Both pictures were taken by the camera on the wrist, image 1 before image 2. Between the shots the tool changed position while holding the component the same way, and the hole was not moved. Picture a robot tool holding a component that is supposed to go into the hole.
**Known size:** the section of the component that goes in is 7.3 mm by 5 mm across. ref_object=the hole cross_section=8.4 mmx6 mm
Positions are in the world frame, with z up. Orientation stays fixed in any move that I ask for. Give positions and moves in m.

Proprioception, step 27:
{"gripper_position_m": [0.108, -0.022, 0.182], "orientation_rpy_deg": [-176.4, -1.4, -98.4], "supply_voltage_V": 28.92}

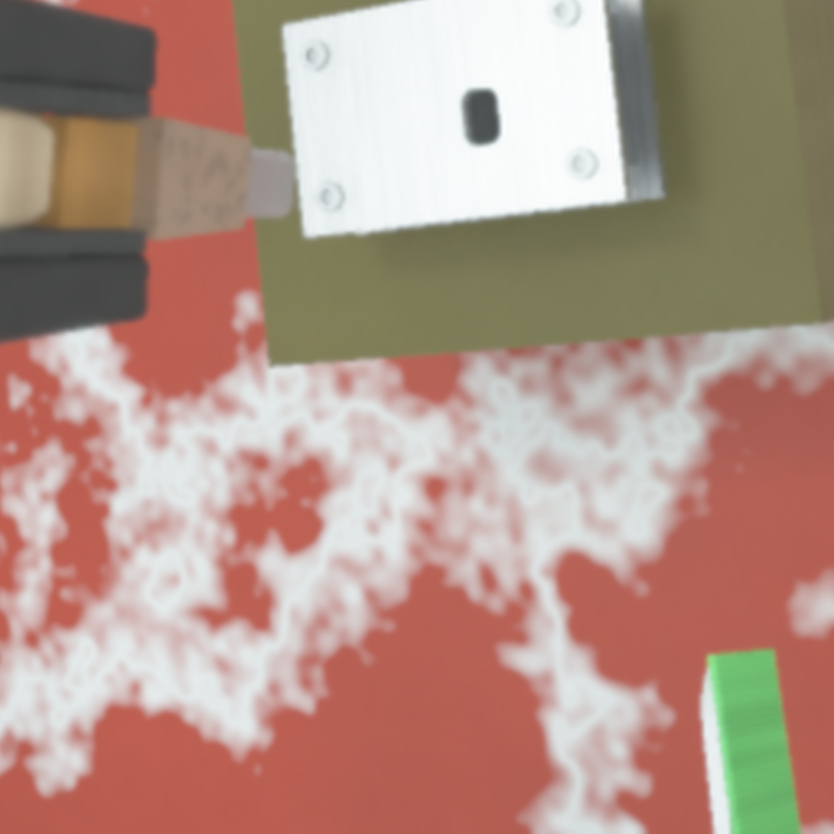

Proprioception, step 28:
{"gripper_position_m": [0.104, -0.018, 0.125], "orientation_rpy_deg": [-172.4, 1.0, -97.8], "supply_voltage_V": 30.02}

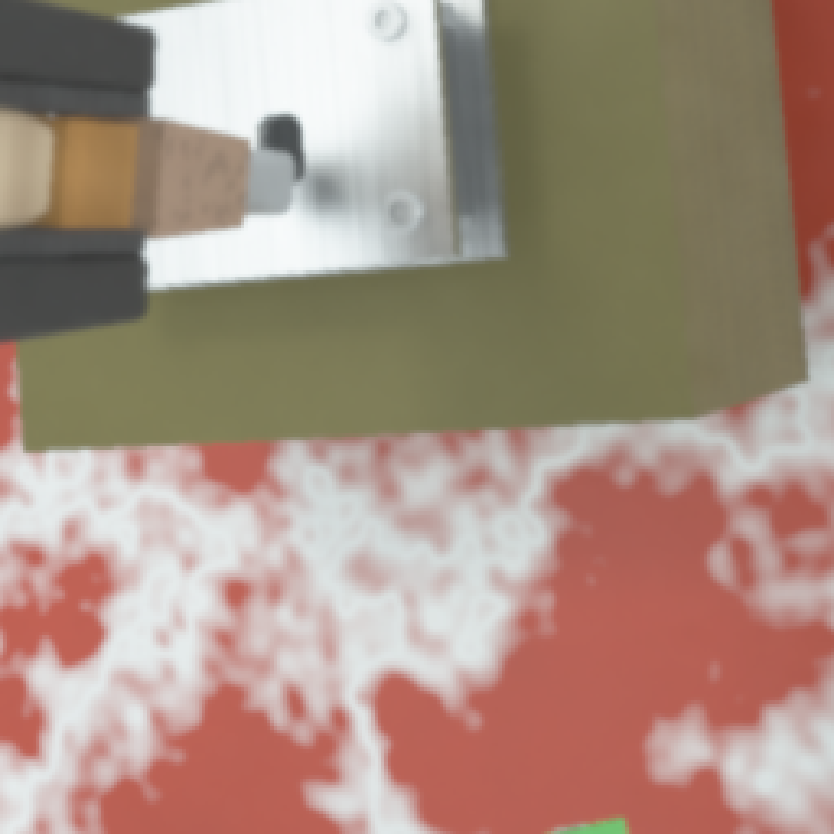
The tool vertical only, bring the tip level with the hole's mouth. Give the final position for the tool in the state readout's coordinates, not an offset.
[0.104, -0.018, 0.119]
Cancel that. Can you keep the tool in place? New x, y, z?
[0.104, -0.018, 0.125]
